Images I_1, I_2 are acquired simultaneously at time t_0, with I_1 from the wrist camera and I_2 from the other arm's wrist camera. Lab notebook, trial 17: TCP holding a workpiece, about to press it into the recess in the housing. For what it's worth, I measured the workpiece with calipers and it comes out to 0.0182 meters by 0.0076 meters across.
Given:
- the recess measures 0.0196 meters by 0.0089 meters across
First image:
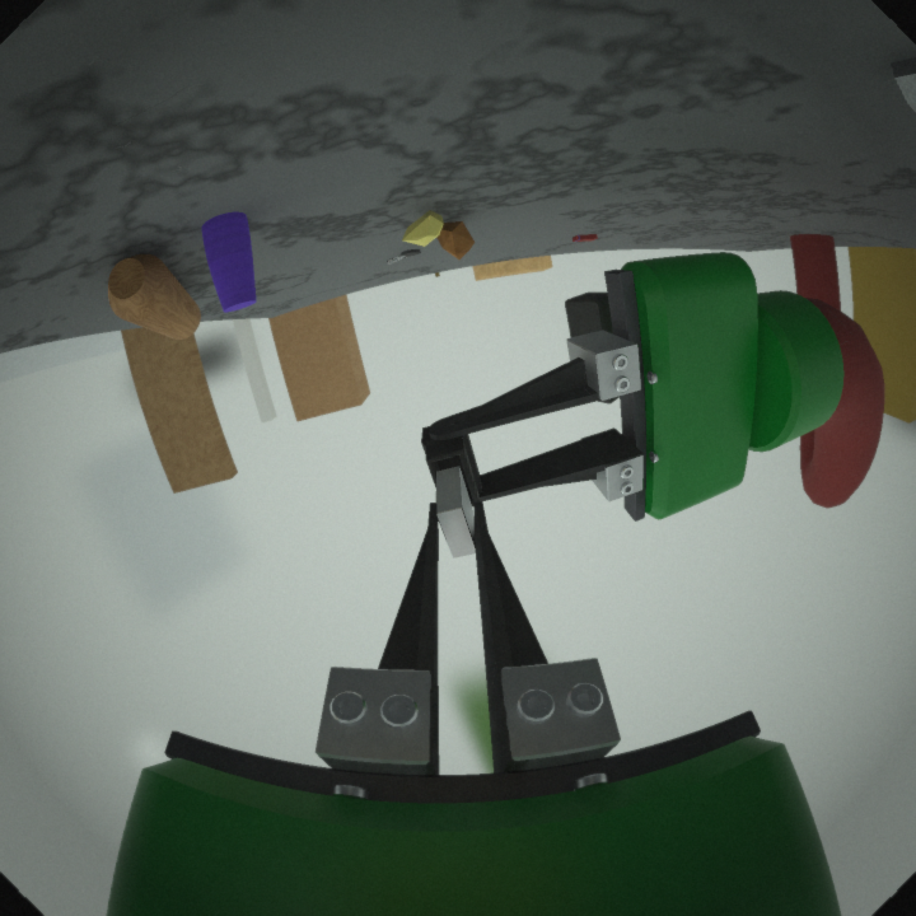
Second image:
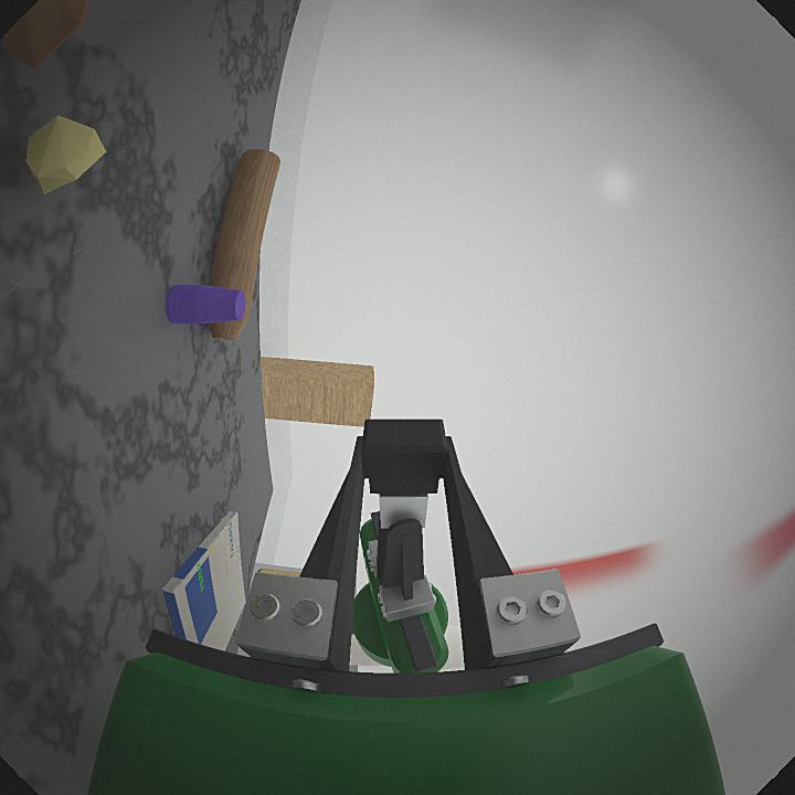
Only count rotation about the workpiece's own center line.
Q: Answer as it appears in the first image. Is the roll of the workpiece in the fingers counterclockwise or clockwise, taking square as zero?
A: Counterclockwise

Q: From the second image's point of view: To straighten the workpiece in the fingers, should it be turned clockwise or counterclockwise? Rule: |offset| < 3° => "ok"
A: Counterclockwise

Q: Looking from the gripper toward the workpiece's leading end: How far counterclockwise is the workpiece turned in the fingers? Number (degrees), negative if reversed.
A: 15

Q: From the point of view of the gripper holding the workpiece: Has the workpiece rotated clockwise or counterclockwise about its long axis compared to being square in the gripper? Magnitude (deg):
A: Counterclockwise, 15°

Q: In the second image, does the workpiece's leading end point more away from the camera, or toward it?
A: Toward
